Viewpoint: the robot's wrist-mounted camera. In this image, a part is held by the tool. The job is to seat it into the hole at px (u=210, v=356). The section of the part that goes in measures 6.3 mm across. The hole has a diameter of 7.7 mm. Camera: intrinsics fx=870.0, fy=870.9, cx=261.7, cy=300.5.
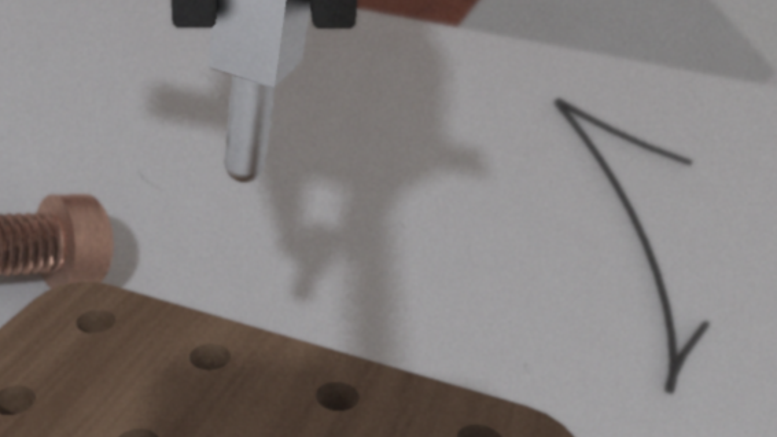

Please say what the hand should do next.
Swing the part's back end 6° left and 4° to the far side, pivoting on its tip. Move the part 6 mm left and 6 mm to the far side. Then push it straight in.

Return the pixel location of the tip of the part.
[242, 179]

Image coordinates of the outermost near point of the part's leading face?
[242, 184]

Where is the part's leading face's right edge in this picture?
[251, 180]

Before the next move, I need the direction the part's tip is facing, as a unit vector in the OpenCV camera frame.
[-0.11, 0.77, 0.63]

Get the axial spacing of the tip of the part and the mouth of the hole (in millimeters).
40 mm

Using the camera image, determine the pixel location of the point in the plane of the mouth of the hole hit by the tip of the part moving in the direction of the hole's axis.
[244, 378]

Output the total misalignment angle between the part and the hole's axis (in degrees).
7°
